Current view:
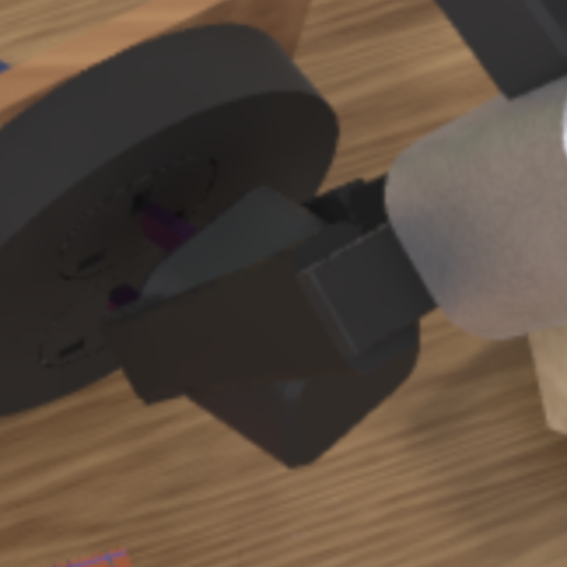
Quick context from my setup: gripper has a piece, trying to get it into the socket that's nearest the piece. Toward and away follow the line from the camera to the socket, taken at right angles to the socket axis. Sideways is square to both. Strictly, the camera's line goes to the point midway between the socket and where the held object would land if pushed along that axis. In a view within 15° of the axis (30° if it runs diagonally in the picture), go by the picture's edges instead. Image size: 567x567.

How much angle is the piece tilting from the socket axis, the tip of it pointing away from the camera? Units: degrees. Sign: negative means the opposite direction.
+10
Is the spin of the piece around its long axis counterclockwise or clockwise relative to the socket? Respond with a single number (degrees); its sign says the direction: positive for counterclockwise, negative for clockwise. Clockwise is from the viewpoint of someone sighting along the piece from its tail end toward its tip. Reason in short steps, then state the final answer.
Across its tip, its midline runs from x=104, y=276 to x=191, y=206
Matched to the socket, that would run from x=104, y=276 to x=191, y=206
So it's rolled about 0°
Final answer: 0
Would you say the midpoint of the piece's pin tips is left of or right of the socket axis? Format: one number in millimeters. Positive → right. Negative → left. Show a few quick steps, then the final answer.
Tip at x=148, y=240, socket at x=137, y=218
Gap along the axis ≈ 5.6 mm
Pushed straight in, it lands at x=134, y=222
Its miss has a component of 4.5 px left
Scale that way ≈ 4.48 px/mm
Offset = 4.5 / 4.48 = 1.0 mm
Final answer: -1.0
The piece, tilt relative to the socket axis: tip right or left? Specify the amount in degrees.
17° left
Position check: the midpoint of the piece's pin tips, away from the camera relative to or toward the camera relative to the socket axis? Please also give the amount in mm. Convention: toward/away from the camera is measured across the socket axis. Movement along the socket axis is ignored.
0.5 mm away
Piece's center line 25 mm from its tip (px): x=234, y=296
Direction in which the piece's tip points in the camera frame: [-0.62, -0.43, 0.65]
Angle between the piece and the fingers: 50°
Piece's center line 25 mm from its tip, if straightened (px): x=214, y=326
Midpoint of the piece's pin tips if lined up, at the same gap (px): x=151, y=237
